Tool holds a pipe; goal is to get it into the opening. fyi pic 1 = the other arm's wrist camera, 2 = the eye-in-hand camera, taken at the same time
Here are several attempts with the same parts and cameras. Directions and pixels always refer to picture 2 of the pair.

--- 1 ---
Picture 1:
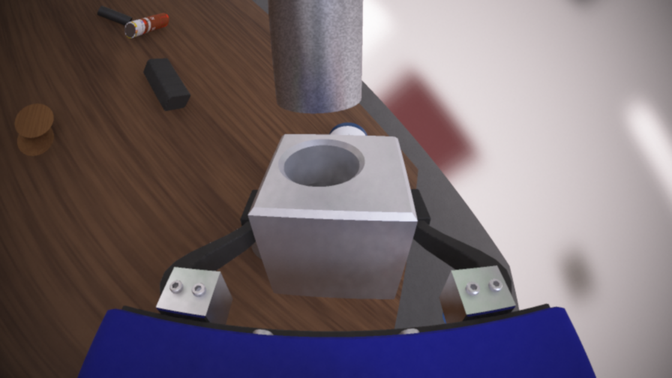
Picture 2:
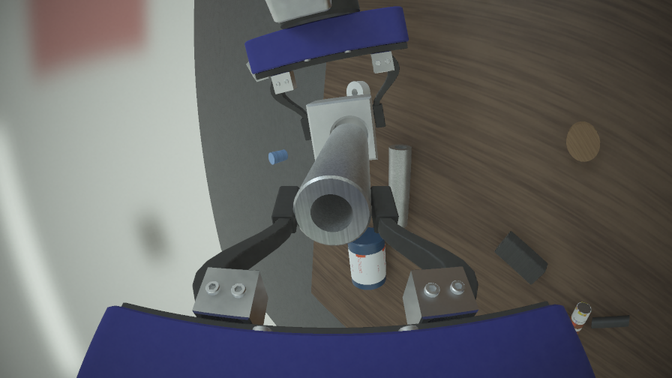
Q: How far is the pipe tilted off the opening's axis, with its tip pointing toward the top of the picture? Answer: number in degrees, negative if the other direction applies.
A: 0.4

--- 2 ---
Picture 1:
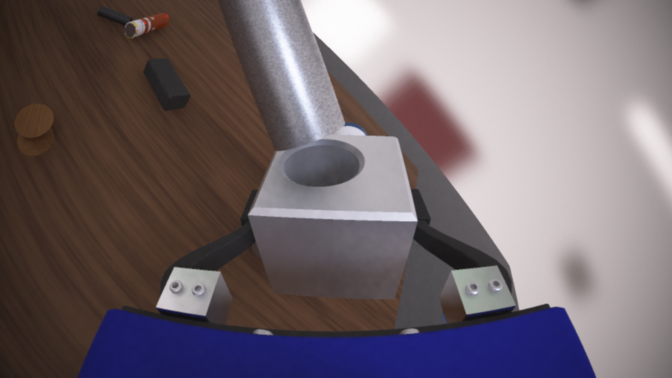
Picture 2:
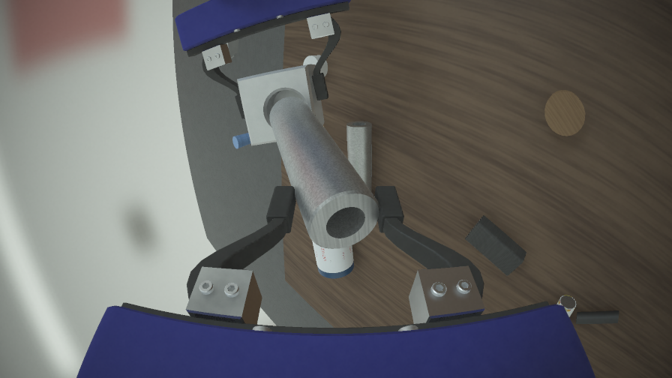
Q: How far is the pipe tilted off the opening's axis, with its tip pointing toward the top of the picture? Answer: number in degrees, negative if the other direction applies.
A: 10.5
